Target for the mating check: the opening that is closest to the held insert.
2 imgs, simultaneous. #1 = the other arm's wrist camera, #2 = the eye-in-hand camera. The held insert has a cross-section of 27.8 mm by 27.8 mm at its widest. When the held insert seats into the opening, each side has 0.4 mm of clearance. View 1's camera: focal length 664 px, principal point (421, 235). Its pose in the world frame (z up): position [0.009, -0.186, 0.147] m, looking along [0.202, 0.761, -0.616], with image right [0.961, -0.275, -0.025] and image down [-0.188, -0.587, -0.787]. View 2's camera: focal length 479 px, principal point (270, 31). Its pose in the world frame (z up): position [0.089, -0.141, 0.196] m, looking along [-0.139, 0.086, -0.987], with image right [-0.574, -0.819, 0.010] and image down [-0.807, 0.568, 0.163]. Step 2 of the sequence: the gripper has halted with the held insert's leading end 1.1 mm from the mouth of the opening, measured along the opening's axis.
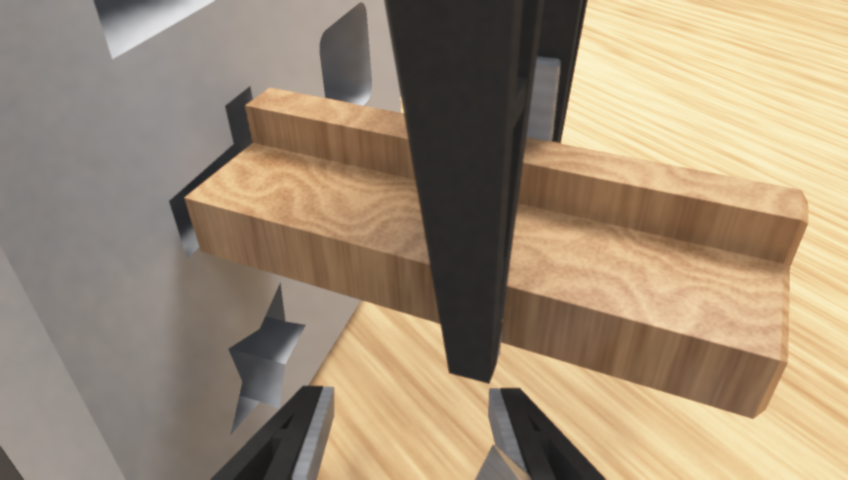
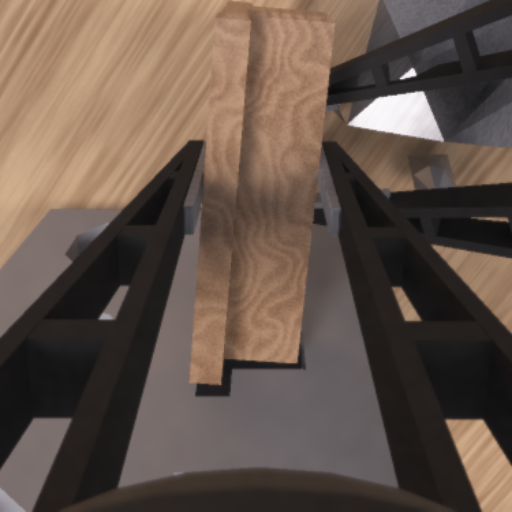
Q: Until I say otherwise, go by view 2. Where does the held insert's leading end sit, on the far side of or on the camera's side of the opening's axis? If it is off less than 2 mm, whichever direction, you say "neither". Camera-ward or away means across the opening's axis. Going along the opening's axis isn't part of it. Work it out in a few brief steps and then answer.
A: View 2: tip at (246, 345), opening at (253, 349)
View 1: tip at (235, 183), opening at (224, 187)
Let g be the gap along the axis, d the offset away from view 2's camera, and s the offset to the right in view 2
s ≈ -2.0 mm
In view 2 it looks 1.0 mm out along the axis: 0.73 g + 0.68 d + 0.01 s = 1.0
In view 1 it looks -1.1 mm across the axis (down is positive): 0.76 d + 0.65 s = -1.1
Solving: g = 1.2 mm, d = 0.3 mm
=> neither
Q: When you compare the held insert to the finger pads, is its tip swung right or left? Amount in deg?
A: Left, 4°
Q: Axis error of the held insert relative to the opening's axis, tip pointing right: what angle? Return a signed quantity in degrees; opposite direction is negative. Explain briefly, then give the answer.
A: Tip at (246, 345)
50 mm back along its center line: (261, 179)
If it were straight, that would be at (247, 179)
The difference has a component of 14.1 px right
At about 3.79 px/mm, that's 14.1 / 3.79 = 3.7 mm
Its tail end leans asin(3.7 / 50) = 4° that way, so its tip points left
=> -4
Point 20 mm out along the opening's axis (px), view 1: (318, 206)
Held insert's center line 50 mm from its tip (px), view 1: (481, 246)
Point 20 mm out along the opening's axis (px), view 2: (253, 285)
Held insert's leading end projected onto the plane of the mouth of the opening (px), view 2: (246, 349)
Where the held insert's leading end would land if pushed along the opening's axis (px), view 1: (230, 182)
